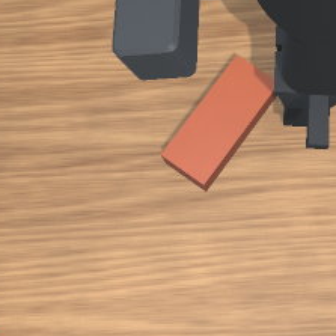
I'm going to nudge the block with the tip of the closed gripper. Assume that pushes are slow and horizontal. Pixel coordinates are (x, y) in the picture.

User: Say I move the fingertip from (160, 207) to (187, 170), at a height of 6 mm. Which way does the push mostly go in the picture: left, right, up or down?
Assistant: up

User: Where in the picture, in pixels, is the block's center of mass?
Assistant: (221, 123)

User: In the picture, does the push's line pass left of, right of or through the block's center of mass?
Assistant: Through it

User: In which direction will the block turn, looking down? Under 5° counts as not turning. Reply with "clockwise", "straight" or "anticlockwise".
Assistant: straight
